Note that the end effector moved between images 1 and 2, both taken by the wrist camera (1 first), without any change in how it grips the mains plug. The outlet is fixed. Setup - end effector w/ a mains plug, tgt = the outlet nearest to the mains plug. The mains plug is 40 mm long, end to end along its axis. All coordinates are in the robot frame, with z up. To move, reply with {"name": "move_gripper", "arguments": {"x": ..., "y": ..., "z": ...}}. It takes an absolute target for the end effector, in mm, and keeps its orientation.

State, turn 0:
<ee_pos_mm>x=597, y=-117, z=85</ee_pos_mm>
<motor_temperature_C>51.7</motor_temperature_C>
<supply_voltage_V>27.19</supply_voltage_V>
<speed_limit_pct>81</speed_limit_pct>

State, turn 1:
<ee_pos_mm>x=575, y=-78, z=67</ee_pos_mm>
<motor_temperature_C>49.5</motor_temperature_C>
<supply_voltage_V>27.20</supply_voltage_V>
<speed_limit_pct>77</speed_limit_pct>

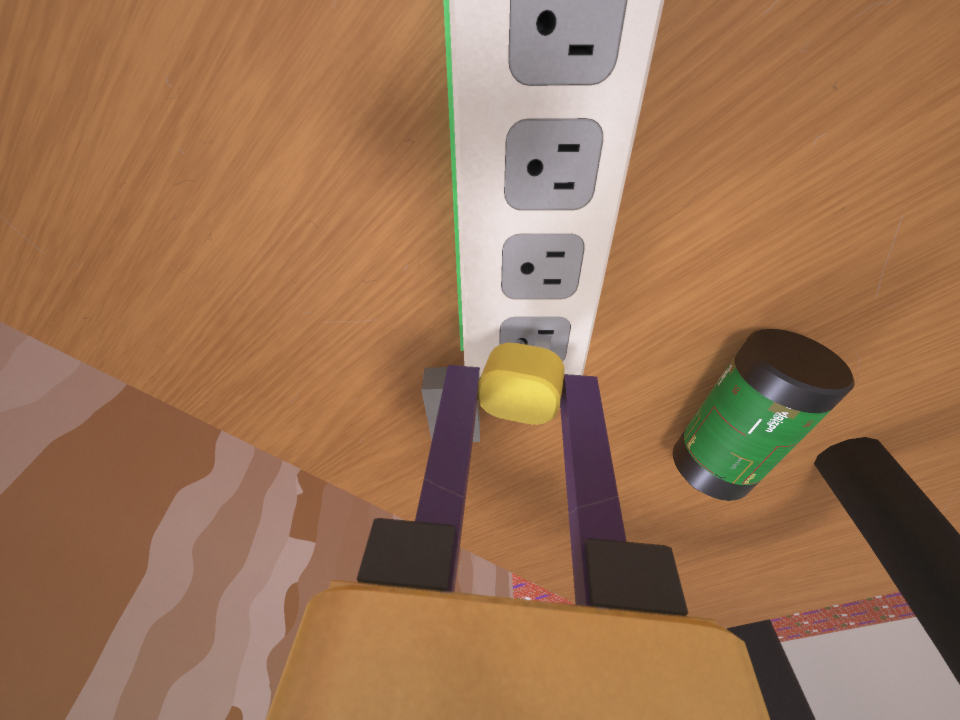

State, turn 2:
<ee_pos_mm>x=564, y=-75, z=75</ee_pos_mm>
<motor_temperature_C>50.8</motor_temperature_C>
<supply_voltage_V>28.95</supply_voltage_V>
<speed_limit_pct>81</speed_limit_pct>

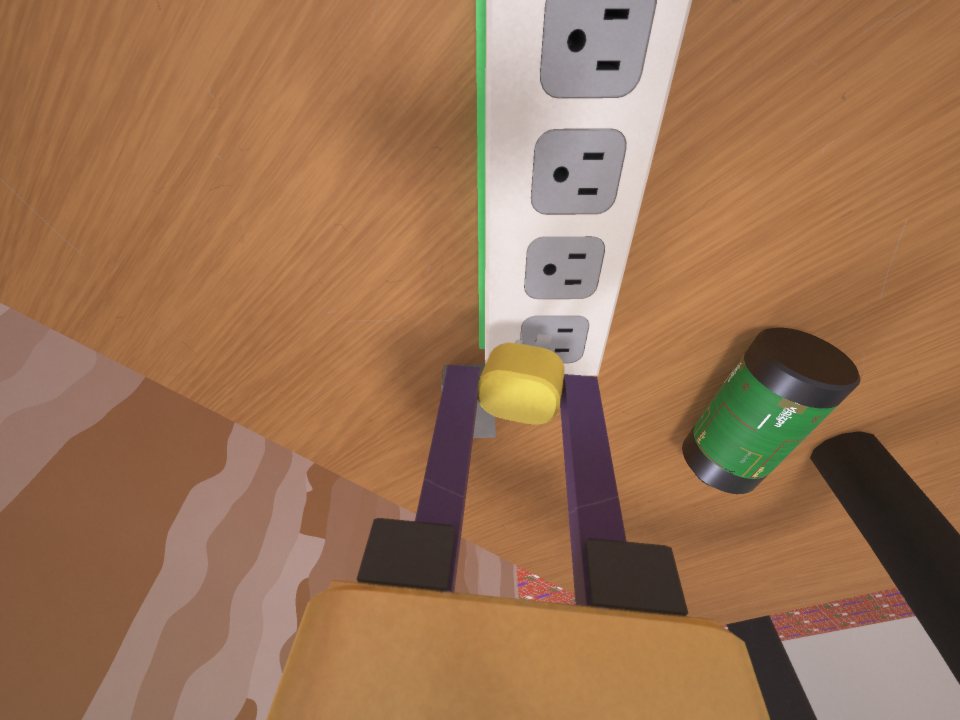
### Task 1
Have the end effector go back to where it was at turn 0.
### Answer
{"name": "move_gripper", "arguments": {"x": 597, "y": -117, "z": 85}}
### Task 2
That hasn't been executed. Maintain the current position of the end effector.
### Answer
{"name": "move_gripper", "arguments": {"x": 564, "y": -75, "z": 75}}
